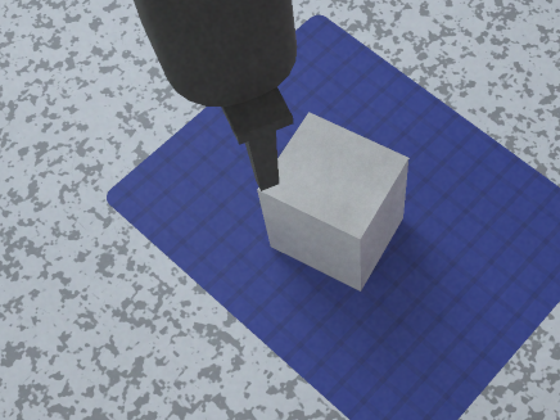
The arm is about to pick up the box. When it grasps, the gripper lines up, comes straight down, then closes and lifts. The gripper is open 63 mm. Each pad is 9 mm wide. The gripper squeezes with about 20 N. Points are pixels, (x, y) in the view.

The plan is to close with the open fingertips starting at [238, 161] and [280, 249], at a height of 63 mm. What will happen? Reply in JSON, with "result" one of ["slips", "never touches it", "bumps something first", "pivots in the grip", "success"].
{"result": "slips"}
